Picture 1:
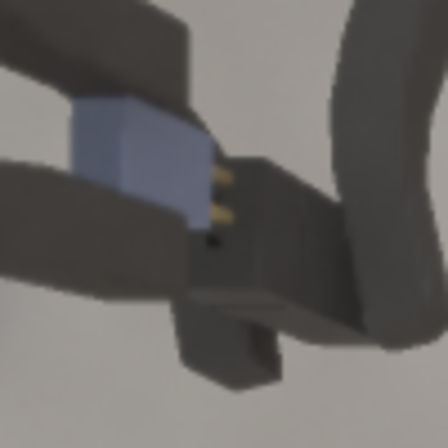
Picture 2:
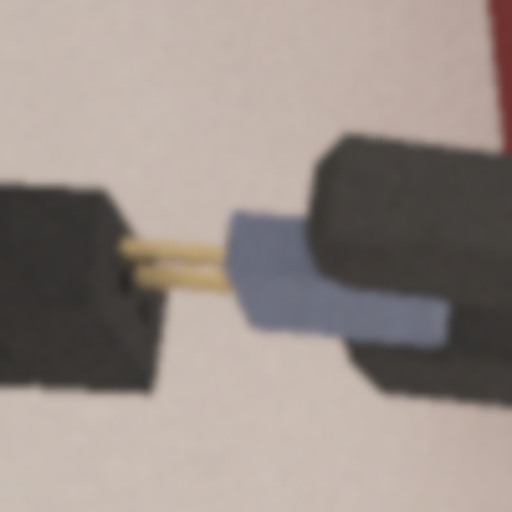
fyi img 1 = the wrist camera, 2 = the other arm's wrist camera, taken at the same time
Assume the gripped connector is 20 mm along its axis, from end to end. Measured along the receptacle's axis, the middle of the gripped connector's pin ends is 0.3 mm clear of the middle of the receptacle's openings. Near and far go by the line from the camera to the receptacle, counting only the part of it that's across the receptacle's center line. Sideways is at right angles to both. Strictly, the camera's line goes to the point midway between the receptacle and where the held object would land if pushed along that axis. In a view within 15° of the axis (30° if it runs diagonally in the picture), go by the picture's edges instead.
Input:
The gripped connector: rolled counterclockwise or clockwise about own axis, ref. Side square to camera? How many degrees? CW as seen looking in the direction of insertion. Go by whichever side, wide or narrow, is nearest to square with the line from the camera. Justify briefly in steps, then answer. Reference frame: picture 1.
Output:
Across its leading end, its midline runs from (227, 224) to (227, 173)
Square to the camera, that would run from (218, 222) to (236, 175)
So it's rolled about 22° counterclockwise
Final answer: counterclockwise, 22°

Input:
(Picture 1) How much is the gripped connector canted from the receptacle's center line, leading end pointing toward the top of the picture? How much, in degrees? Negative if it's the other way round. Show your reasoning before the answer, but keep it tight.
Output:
Leading end at (227, 198)
10 mm back along its center line: (166, 173)
If it were straight, that would be at (167, 166)
The difference has a component of 6.9 px toward the bottom of the picture
At about 11.87 px/mm, that's 6.9 / 11.87 = 0.6 mm
Its tail end leans asin(0.6 / 10) = 3° that way, so its leading end points toward the top of the picture
Final answer: 3

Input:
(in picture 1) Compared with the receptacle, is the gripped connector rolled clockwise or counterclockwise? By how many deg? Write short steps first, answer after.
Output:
Across its leading end, its midline runs from (227, 224) to (227, 173)
Matched to the receptacle, that would run from (227, 224) to (227, 173)
So it's rolled about 0°
Final answer: 0°

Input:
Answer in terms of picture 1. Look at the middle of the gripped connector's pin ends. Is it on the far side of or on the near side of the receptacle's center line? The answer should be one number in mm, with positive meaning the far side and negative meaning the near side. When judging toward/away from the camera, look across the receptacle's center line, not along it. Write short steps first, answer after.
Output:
Picture 1: leading end at (227, 198), receptacle at (212, 221)
Picture 2: leading end at (131, 262), receptacle at (135, 296)
Let g be the gap along the axis, d the offset away from picture 1's camera, and s the offset downward in picture 1
s ≈ -2.4 mm
In picture 1 it looks -0.2 mm out along the axis: 0.5 g + 0.86 d + 0.01 s = -0.2
In picture 2 it looks -0.1 mm out along the axis: 0.94 g - 0.27 d + 0.19 s = -0.1
Solving: g = 0.3 mm, d = -0.4 mm
Final answer: -0.4

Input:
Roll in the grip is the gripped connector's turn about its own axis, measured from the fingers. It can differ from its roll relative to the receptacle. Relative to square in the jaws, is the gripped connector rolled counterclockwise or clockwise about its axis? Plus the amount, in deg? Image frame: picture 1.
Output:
0°

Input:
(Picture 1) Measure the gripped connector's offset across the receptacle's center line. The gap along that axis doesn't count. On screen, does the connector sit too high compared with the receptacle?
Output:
Yes

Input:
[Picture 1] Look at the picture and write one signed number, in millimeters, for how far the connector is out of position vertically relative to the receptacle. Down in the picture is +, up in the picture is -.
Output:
-2.4 mm
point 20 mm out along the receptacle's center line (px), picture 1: (80, 155)
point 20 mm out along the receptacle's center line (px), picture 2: (441, 312)
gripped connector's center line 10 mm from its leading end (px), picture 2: (290, 276)
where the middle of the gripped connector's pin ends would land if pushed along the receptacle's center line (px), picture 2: (127, 261)
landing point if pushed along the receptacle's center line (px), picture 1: (229, 199)

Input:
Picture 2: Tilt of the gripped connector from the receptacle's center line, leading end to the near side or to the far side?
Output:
near side

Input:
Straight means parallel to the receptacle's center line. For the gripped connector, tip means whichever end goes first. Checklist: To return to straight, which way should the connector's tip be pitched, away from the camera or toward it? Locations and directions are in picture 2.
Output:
The tip should be pitched 3° away from the camera.
